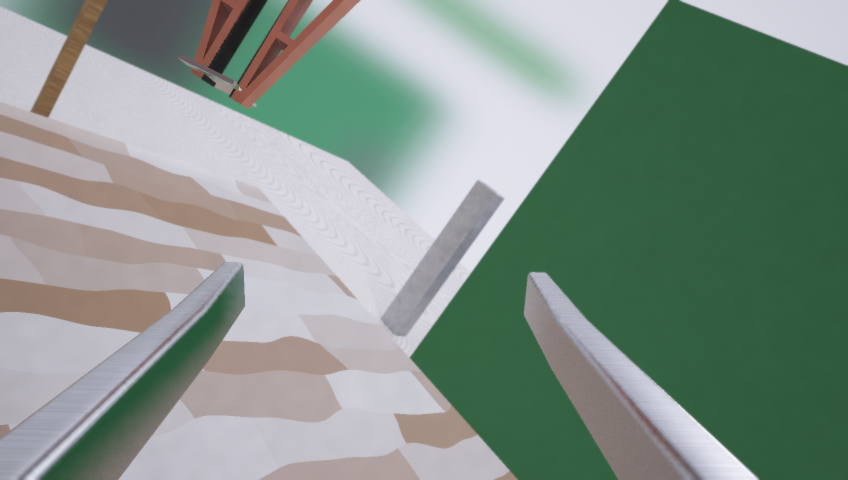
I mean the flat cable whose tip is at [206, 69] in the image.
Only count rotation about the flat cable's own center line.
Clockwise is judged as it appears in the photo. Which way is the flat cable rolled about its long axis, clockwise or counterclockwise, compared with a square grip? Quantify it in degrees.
Counterclockwise, 7°
